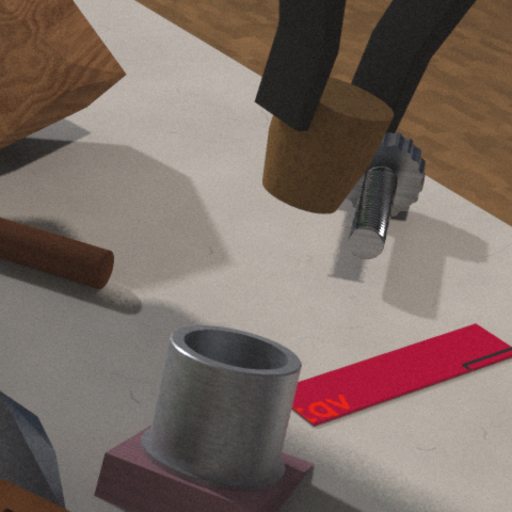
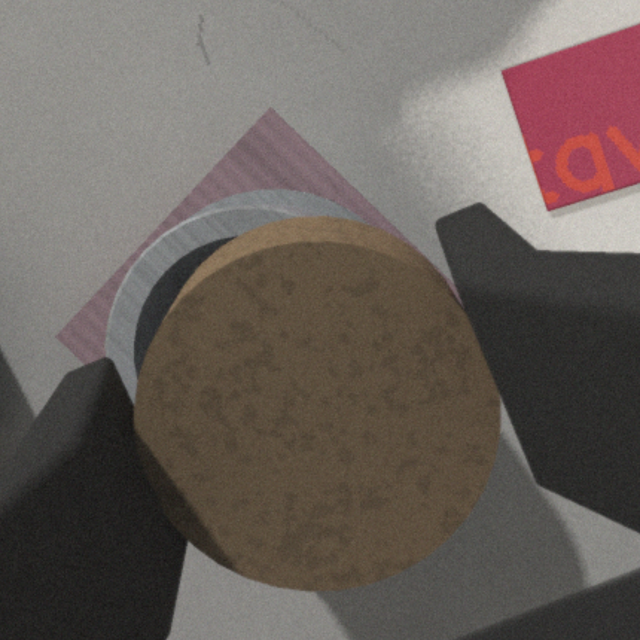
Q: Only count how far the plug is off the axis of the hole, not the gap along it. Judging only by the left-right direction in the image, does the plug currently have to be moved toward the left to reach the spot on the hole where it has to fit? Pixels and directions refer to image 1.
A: Yes

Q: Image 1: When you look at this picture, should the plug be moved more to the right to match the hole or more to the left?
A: left

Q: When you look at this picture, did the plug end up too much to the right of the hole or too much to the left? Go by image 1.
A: right

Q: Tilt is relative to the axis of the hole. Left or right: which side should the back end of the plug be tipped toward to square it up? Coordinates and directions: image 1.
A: Left

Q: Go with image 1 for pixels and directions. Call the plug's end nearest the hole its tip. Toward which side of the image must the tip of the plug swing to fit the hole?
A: Right

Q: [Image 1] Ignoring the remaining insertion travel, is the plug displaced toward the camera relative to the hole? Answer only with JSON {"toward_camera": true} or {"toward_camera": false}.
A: {"toward_camera": false}

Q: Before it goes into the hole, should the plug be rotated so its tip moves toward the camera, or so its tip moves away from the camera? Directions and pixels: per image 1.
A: It should be rotated so its tip moves toward the camera.

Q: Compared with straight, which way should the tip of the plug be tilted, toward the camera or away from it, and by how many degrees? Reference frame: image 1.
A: Toward the camera, 7.5°

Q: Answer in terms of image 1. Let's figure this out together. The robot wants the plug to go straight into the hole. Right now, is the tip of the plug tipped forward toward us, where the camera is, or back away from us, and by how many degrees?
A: Back away from us, 7.5 degrees.
